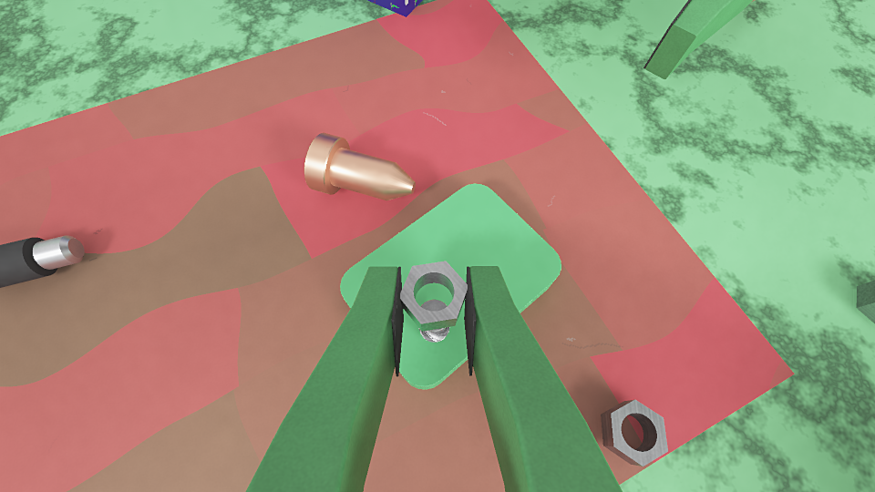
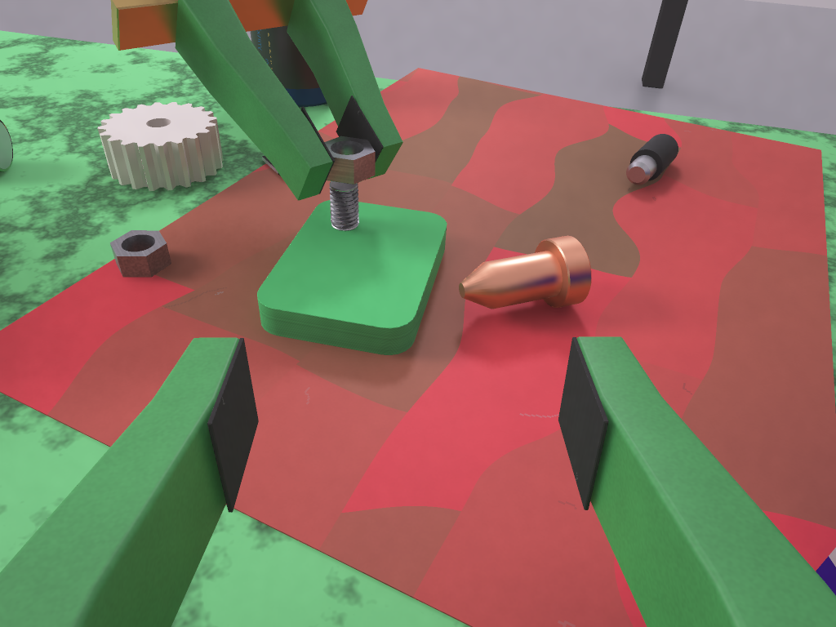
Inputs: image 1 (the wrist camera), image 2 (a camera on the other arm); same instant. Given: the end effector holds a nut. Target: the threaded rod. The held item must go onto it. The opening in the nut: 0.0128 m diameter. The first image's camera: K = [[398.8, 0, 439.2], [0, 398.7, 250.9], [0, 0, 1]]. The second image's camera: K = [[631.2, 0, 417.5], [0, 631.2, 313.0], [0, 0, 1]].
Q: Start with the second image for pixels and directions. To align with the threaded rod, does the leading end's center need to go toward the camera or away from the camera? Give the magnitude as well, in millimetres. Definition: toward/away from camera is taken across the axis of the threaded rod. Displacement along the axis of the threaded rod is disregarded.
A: away, 3 mm
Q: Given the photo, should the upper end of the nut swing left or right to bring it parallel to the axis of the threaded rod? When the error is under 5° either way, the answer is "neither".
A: neither
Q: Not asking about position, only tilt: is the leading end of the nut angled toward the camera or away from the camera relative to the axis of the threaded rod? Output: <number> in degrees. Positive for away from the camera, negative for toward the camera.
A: 0
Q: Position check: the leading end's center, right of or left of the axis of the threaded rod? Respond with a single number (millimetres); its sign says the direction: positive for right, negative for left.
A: 2
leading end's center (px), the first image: [433, 301]
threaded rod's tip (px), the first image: [434, 314]
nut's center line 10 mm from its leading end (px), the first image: [433, 291]
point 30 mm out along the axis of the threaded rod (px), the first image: [434, 286]
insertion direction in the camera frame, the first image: [-0.01, 0.41, 0.91]
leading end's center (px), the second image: [347, 172]
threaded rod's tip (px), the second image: [343, 183]
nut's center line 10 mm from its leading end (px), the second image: [347, 148]
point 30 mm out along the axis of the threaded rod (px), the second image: [341, 110]
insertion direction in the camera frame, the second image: [-0.05, 0.78, 0.63]
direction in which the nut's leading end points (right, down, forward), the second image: [-0.05, 0.78, 0.63]
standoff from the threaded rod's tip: 6 mm
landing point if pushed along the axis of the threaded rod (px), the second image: [348, 186]
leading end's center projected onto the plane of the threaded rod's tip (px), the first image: [433, 306]
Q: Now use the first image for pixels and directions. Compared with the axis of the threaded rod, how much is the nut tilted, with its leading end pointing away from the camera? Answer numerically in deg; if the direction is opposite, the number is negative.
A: 0
